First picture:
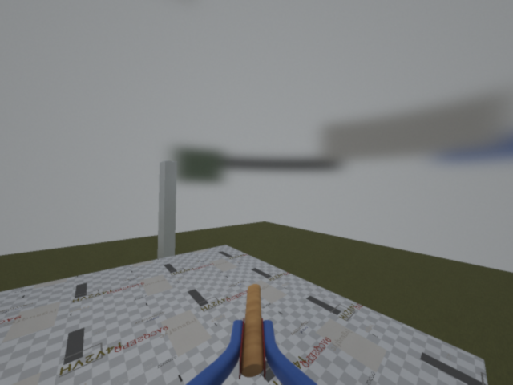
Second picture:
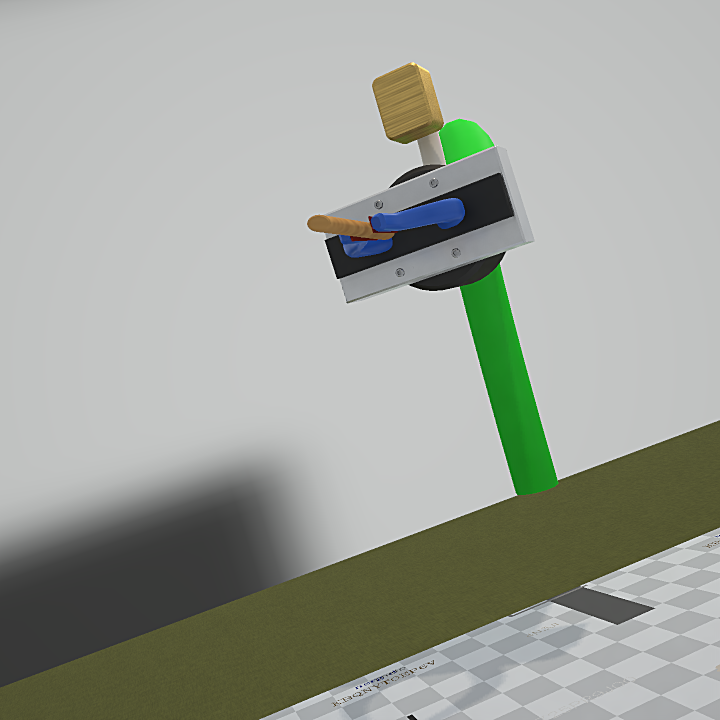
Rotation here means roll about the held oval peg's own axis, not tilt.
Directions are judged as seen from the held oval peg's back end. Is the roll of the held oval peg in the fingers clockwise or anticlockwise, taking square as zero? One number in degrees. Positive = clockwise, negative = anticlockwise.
-19
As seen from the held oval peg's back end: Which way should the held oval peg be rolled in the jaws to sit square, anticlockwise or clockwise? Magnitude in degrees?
clockwise, 19°
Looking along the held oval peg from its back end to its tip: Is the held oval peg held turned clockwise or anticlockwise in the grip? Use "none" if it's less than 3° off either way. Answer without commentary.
anticlockwise
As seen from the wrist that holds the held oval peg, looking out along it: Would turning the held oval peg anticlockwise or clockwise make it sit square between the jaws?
clockwise
